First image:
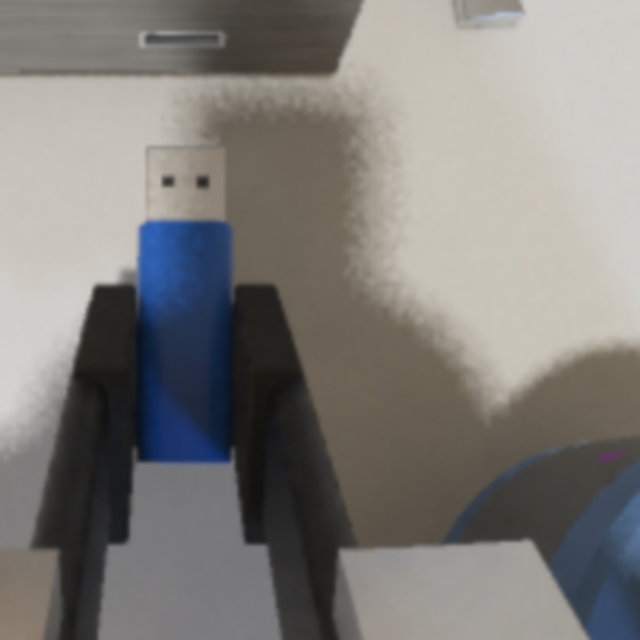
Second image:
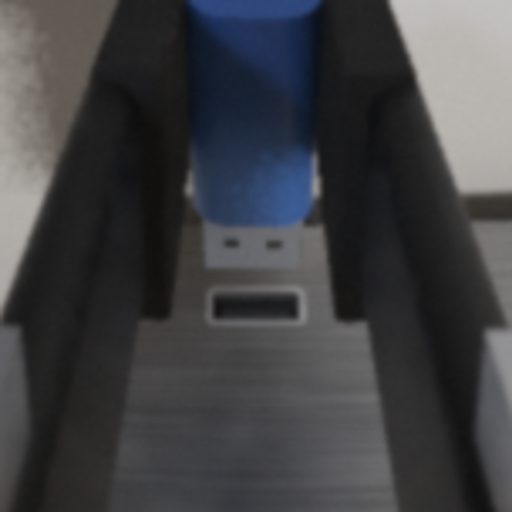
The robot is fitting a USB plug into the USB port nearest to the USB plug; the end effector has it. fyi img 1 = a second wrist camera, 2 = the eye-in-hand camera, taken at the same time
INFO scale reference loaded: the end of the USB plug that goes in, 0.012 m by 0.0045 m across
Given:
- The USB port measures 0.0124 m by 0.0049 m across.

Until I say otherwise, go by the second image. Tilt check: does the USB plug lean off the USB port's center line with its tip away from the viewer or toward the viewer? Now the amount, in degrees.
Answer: 0 degrees
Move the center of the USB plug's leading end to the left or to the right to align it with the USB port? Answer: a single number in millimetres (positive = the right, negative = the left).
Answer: 0.5
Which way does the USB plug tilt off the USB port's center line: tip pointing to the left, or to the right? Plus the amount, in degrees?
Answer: 0 degrees
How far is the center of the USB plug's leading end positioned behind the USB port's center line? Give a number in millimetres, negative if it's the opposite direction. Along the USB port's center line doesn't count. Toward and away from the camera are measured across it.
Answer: -4.7
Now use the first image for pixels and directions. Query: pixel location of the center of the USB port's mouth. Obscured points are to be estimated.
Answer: (182, 39)
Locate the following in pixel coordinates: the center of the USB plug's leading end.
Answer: (185, 150)
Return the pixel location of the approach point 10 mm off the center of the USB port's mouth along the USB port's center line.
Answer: (182, 96)
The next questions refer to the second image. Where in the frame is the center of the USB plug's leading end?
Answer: (252, 254)
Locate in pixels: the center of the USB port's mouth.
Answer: (256, 306)
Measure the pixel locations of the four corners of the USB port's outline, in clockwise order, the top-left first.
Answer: (212, 292), (298, 292), (300, 320), (212, 320)
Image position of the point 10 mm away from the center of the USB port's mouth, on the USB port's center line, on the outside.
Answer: (256, 268)
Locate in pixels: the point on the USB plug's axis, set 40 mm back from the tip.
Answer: (254, 39)
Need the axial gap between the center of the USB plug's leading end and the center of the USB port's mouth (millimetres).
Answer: 20.4 mm
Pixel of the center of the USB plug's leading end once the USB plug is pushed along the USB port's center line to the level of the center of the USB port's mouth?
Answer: (252, 334)
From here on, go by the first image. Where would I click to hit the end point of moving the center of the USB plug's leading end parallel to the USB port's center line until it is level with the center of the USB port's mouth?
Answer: (185, 28)
